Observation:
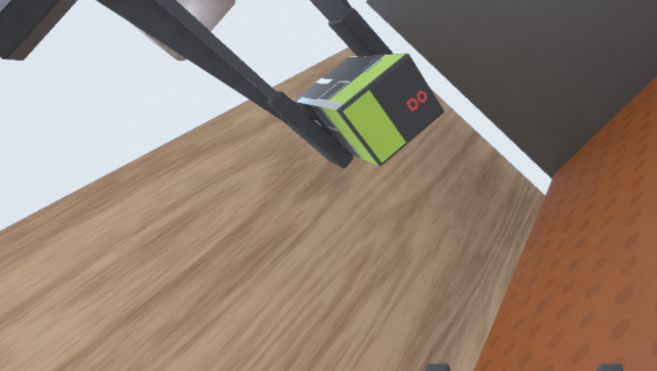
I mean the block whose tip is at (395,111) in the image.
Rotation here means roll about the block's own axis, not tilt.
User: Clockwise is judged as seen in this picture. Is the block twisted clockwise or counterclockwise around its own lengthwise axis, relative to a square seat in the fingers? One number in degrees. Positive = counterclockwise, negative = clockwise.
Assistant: -10
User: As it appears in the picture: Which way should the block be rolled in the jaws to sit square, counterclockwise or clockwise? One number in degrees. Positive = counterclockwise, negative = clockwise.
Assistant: +10
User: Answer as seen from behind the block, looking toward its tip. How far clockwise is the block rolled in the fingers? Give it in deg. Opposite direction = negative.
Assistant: -10
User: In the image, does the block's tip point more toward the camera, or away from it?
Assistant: toward
